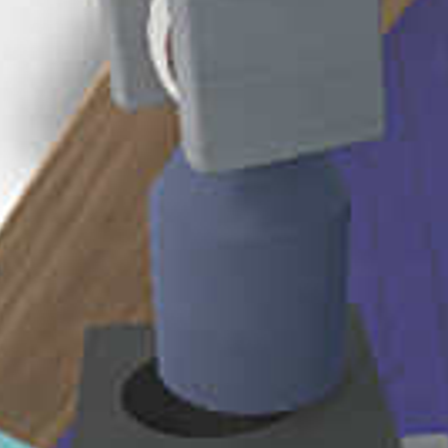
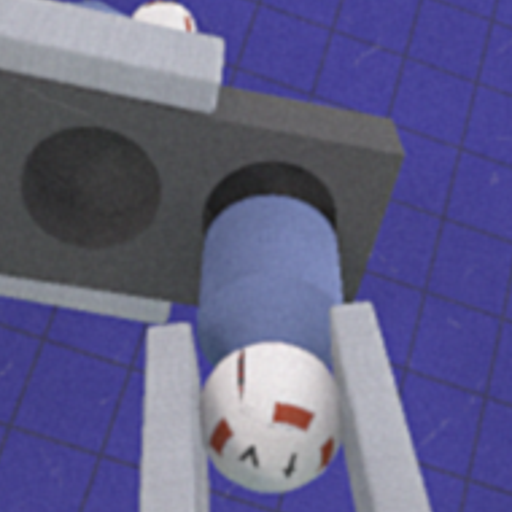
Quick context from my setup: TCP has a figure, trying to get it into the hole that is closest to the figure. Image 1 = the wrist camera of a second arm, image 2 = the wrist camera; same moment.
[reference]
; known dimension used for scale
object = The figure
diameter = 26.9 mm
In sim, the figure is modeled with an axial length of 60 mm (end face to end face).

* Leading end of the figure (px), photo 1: [251, 365]
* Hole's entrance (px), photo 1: [215, 387]
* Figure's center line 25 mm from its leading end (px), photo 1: [249, 203]
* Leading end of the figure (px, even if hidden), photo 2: [270, 251]
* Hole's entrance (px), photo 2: [269, 221]
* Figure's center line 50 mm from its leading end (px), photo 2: [271, 426]
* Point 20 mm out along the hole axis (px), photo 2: [275, 276]
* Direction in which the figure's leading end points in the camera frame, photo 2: [0.00, -0.58, 0.81]
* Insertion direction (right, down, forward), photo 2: [-0.05, -0.55, 0.83]
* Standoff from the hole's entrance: 2.3 mm
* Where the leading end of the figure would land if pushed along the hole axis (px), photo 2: [269, 245]
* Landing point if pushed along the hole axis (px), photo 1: [252, 379]
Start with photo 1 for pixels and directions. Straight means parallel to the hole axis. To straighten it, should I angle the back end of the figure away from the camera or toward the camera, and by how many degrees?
Away from the camera, 2 degrees
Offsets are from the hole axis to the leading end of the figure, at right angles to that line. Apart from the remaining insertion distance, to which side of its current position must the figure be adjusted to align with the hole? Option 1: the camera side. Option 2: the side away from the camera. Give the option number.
1
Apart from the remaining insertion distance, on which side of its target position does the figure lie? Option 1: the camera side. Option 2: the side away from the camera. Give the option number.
2
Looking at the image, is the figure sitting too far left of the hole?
No
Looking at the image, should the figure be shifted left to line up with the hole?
Yes
